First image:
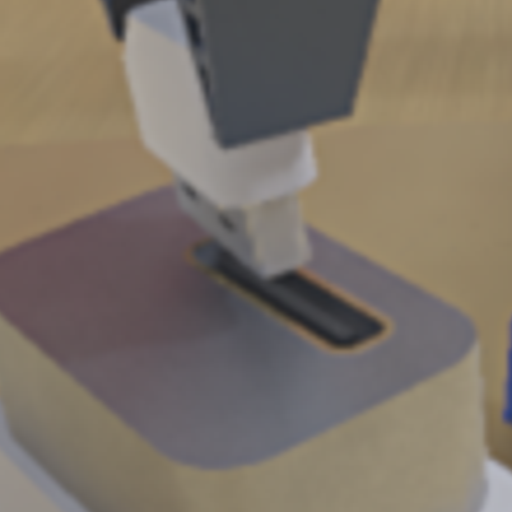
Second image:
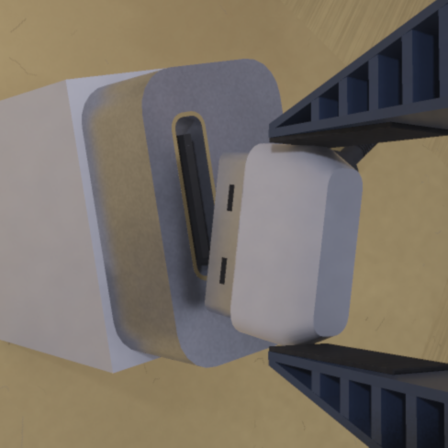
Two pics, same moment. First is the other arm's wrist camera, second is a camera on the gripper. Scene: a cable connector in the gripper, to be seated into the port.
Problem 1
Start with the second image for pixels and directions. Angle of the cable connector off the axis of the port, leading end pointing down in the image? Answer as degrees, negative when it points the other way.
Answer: -7

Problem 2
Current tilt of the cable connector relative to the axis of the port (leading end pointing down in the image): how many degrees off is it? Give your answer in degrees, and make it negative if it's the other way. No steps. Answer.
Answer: -7

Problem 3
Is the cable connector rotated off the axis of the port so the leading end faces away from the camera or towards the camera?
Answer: Towards

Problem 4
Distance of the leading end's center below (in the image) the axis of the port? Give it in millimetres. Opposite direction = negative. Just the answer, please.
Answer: +7.8

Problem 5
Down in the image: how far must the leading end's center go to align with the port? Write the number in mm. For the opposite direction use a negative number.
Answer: -7.8

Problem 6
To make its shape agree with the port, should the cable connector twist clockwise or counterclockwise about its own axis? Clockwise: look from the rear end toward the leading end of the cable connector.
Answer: Counterclockwise

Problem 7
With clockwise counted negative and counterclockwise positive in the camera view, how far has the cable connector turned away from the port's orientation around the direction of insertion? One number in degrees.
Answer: -12°

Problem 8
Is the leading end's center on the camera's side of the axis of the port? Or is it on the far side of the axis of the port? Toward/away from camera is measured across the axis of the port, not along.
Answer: Far side

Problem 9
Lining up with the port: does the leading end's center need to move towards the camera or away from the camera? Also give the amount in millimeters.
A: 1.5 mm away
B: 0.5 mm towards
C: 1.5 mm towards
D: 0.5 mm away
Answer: C
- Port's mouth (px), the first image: [283, 288]
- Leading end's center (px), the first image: [241, 230]
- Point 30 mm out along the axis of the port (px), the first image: [254, 54]
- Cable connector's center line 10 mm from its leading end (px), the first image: [223, 154]
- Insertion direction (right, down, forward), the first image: [0.01, 0.84, 0.55]
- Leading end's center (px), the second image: [222, 231]
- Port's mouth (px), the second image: [199, 195]
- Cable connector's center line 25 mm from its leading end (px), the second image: [328, 251]
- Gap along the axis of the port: 5.1 mm
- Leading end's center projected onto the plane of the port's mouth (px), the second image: [205, 231]
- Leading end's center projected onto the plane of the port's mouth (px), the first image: [246, 266]
